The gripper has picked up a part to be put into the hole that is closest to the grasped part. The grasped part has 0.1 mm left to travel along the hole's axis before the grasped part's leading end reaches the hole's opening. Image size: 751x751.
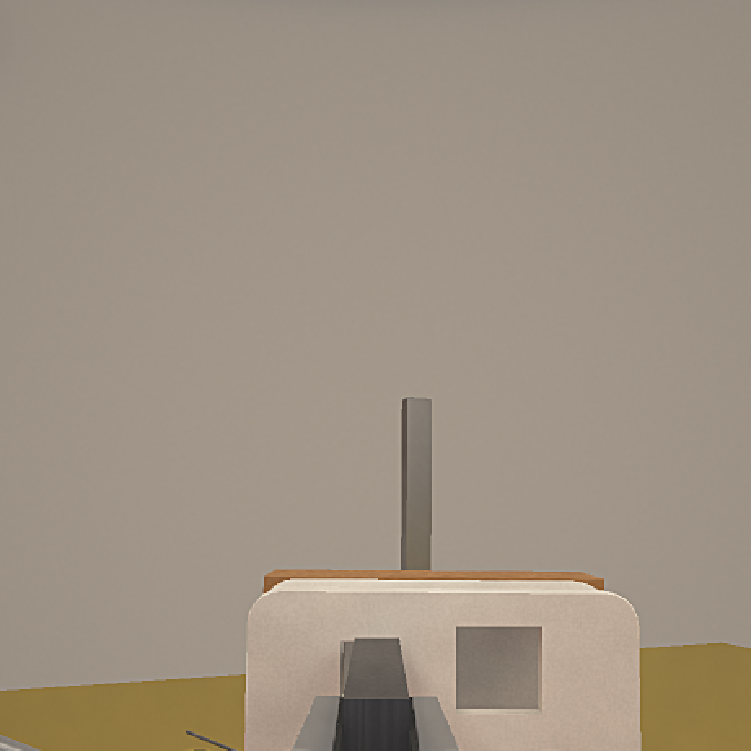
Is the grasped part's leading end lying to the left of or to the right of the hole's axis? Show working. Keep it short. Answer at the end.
Tip at (376, 660), hole at (368, 669)
Gap along the axis ≈ 0.1 mm
Pushed straight in, it lands at (376, 660)
Its miss has a component of 8.1 px right
Scale that way ≈ 3.78 px/mm
Offset = 8.1 / 3.78 = 2.1 mm
Final answer: right

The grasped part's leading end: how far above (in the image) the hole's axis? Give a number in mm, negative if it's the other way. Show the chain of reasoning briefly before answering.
Tip at (376, 660), hole at (368, 669)
Gap along the axis ≈ 0.1 mm
Pushed straight in, it lands at (376, 660)
Its miss has a component of 8.7 px toward the top of the picture
Scale that way ≈ 3.84 px/mm
Offset = 8.7 / 3.84 = 2.3 mm
Final answer: 2.3

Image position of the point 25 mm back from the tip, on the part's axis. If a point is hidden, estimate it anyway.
(376, 678)

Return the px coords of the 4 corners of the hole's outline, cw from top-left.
(343, 643), (394, 643), (393, 695), (342, 695)

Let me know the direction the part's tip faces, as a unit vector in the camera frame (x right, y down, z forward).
[0.00, 0.08, 1.00]
